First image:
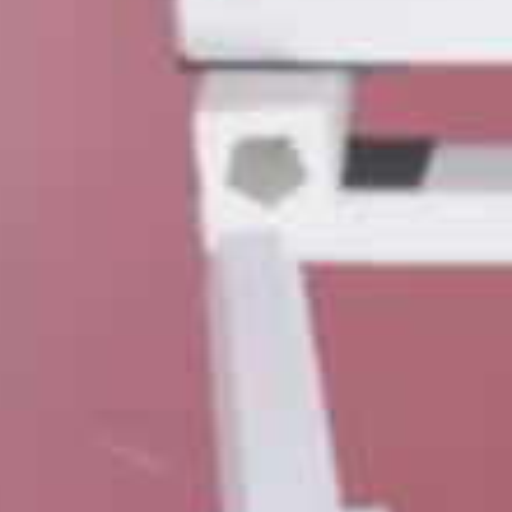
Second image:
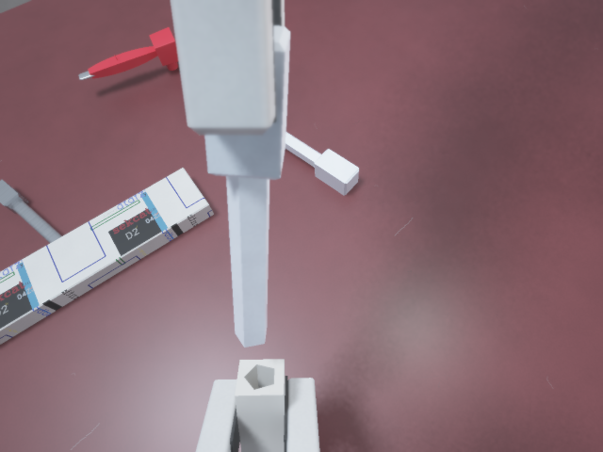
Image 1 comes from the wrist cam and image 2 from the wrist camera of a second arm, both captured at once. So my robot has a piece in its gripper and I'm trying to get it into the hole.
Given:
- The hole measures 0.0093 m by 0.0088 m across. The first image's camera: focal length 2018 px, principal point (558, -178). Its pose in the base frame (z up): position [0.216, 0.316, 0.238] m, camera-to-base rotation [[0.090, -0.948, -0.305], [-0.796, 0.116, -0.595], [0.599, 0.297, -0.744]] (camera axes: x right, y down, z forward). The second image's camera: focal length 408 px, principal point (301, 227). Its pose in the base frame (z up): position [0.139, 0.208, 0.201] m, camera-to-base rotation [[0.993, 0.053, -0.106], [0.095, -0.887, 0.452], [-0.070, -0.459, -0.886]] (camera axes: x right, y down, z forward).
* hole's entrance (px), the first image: (265, 169)
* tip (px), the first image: (252, 263)
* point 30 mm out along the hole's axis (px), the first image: (234, 331)
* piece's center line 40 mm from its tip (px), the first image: (281, 497)
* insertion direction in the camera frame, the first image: [-0.05, -0.31, 0.95]
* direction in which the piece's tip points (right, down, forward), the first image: [-0.20, -0.24, 0.95]
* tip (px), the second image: (252, 335)
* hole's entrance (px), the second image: (260, 376)
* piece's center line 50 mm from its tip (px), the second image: (249, 173)
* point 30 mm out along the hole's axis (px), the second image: (254, 293)
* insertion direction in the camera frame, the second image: [0.00, 0.88, 0.48]
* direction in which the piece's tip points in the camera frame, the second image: [-0.06, 0.79, 0.61]
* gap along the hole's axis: 15.9 mm
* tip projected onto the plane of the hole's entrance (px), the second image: (255, 376)
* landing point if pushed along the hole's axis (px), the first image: (267, 182)
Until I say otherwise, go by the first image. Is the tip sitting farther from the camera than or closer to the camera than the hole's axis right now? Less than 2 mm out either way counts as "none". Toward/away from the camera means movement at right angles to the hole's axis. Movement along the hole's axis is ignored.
none
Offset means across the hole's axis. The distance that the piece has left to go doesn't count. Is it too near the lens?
No
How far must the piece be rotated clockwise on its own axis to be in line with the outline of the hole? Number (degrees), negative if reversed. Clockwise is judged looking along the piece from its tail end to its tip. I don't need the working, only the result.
-3
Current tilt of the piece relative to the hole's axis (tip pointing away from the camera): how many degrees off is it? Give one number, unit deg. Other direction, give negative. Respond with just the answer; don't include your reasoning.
6
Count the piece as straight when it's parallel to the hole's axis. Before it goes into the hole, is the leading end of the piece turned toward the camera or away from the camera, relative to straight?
away
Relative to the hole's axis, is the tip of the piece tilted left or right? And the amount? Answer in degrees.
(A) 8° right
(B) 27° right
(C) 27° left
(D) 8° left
D
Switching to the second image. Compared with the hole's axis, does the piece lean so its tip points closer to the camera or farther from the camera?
farther
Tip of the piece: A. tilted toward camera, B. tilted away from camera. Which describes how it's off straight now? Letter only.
B
